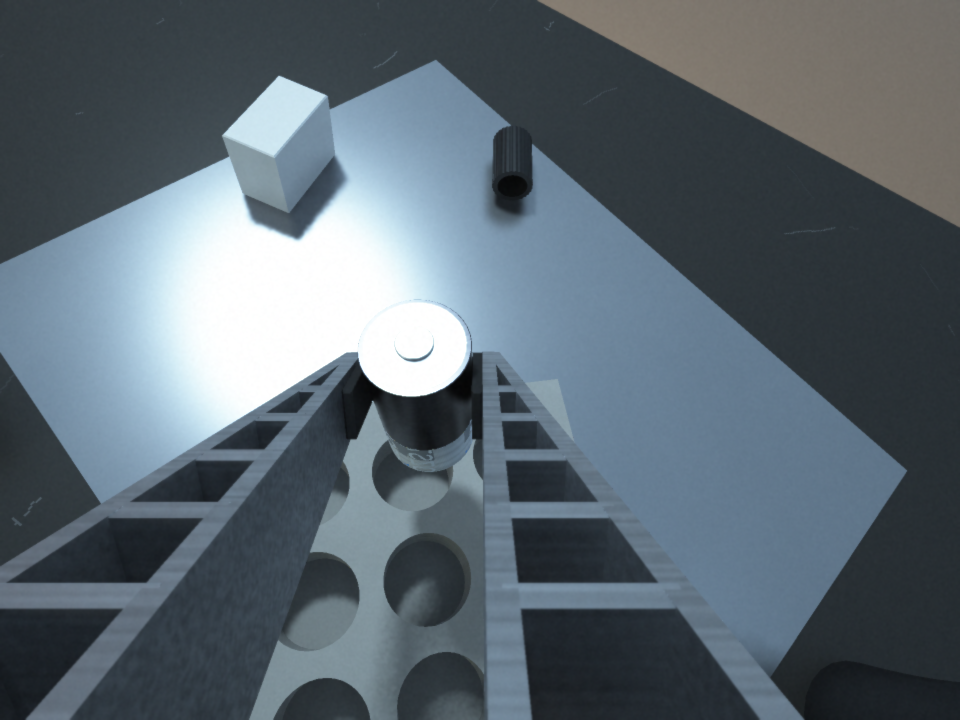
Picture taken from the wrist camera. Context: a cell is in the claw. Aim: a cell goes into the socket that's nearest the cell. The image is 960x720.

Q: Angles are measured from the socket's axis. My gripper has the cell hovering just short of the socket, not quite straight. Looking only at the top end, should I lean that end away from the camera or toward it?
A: Toward the camera.

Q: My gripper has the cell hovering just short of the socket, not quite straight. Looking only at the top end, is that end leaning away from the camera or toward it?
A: Away from the camera.

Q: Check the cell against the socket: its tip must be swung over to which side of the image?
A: Left

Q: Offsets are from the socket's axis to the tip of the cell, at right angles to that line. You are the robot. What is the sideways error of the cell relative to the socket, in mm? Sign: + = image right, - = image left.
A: +4.2 mm

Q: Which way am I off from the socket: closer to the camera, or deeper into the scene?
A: Deeper into the scene.
